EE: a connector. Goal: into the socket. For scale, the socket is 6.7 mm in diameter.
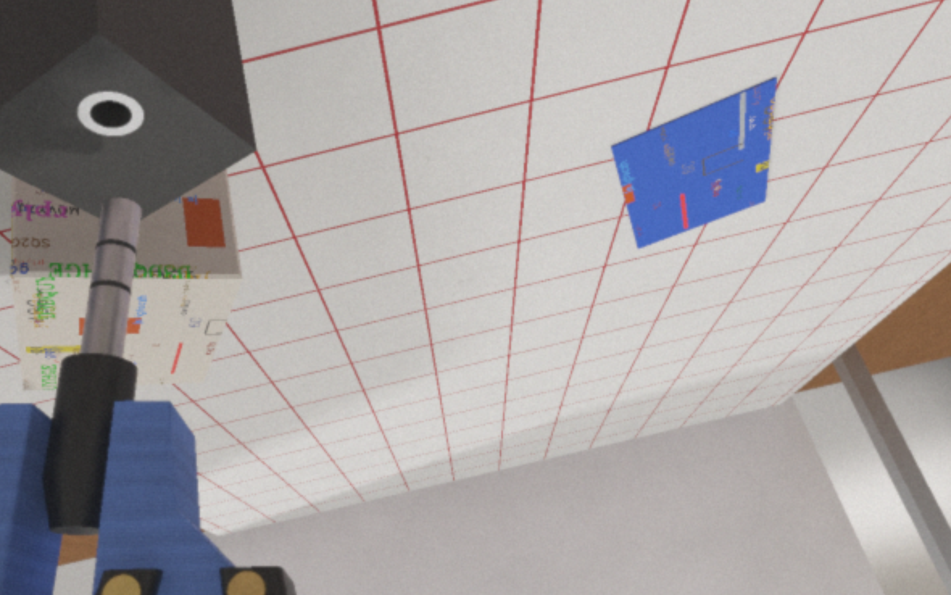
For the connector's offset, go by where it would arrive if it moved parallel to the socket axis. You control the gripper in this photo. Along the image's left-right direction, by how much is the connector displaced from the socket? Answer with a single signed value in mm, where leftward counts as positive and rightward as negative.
-0.9 mm
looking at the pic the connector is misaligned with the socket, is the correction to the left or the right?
to the left
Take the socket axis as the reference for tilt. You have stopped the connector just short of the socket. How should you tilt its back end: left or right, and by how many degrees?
Right, 9.3°
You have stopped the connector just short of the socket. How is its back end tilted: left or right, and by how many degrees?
Left, 9.3°
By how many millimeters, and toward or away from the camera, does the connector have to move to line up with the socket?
9.0 mm toward the camera.
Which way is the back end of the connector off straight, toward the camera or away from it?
Away from the camera, by 3.2°.
